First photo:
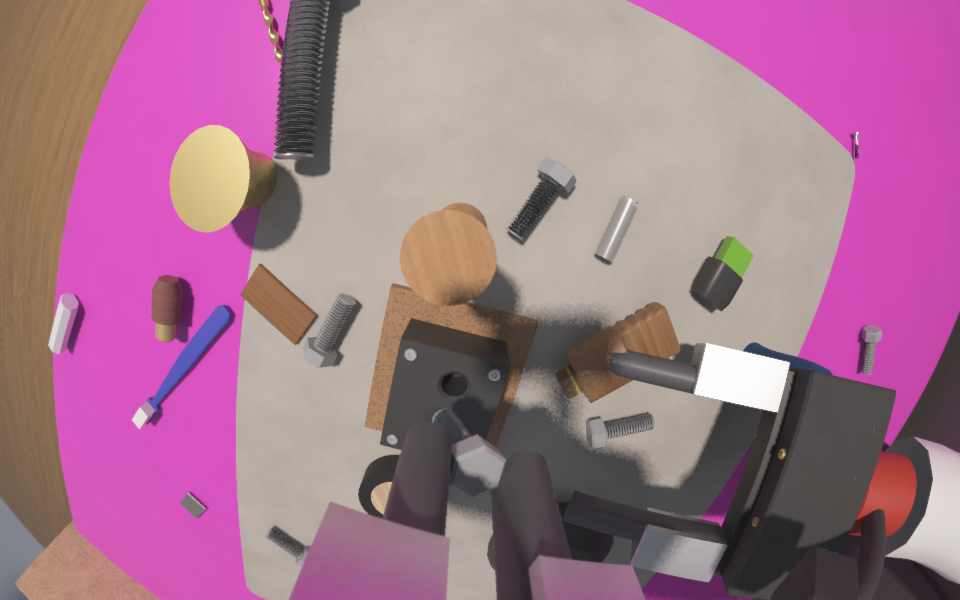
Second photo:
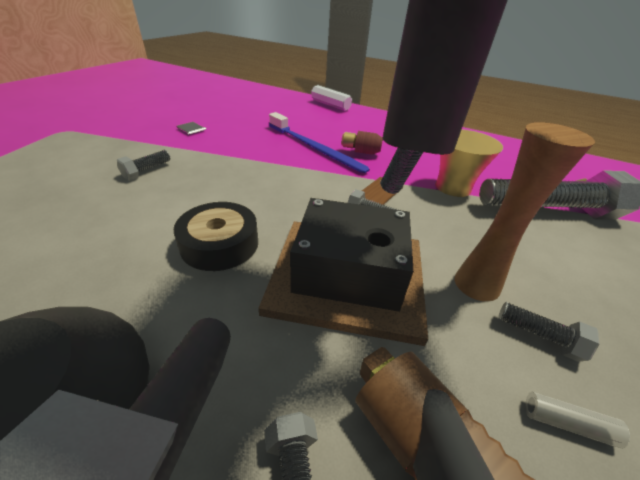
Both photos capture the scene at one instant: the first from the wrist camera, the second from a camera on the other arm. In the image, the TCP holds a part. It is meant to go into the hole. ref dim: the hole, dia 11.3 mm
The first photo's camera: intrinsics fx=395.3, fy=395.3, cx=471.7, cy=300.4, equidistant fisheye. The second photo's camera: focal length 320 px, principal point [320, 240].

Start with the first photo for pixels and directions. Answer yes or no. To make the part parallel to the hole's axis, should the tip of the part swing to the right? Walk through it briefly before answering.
Tip at [444, 420]
30 mm back along its center line: [470, 461]
If it were straight, that would be at [438, 472]
The difference has a component of 30.6 px to the right
At about 3.4 px/mm, that's 30.6 / 3.4 = 9.0 mm
Its rear end leans asin(9.0 / 30) = 17° that way, so its tip points to the left
Answer: Yes
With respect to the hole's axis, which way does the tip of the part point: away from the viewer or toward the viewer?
Away
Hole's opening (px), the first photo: [454, 386]
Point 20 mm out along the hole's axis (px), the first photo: [451, 410]
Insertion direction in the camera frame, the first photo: [0.00, -0.26, 0.97]
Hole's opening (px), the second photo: [379, 237]
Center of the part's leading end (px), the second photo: [390, 185]
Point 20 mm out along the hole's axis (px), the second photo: [387, 202]
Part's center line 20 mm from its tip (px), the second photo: [409, 151]
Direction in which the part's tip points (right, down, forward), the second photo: [-0.18, 0.52, 0.84]
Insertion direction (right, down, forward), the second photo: [-0.05, 0.76, 0.64]
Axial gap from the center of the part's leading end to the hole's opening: 27.6 mm
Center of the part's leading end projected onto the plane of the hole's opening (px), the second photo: [379, 234]
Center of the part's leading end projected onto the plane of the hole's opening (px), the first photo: [449, 385]
